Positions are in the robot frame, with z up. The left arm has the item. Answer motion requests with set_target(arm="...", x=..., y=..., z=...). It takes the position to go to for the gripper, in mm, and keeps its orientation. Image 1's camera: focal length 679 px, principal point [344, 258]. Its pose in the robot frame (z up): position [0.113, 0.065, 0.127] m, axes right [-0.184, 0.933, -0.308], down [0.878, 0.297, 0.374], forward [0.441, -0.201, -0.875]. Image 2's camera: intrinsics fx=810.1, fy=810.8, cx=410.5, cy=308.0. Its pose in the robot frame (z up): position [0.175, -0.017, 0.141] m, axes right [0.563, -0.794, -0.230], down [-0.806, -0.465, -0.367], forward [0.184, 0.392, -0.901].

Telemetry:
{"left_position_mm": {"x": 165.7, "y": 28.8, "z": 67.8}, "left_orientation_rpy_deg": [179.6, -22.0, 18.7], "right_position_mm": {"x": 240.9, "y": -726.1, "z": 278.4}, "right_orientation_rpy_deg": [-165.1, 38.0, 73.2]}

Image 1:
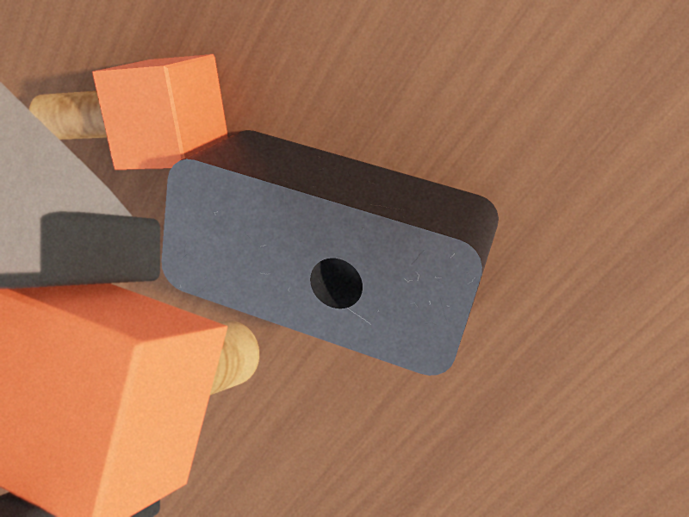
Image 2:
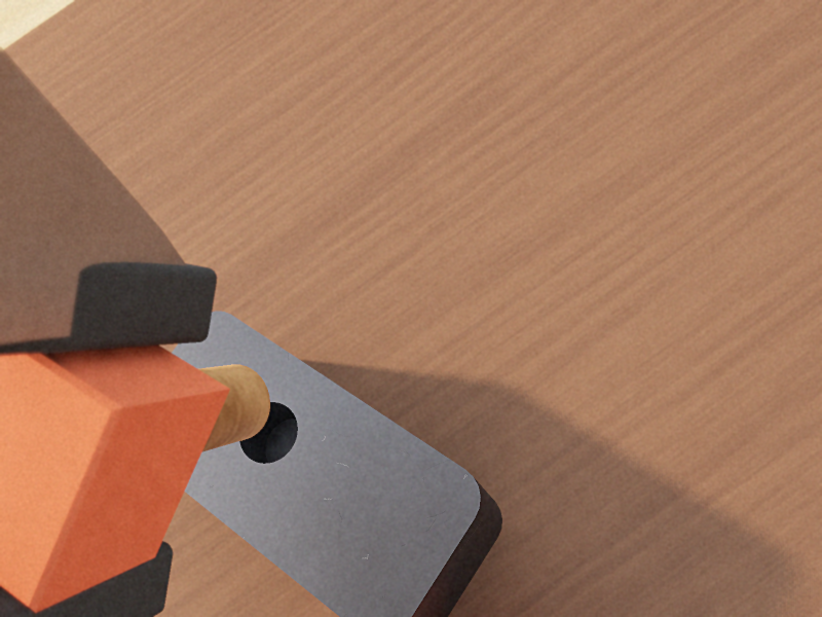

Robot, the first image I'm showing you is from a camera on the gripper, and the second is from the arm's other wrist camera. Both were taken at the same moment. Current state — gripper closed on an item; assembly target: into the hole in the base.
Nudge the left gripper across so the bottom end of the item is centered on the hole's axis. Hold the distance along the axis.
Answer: set_target(arm="left", x=163.9, y=36.0, z=67.8)
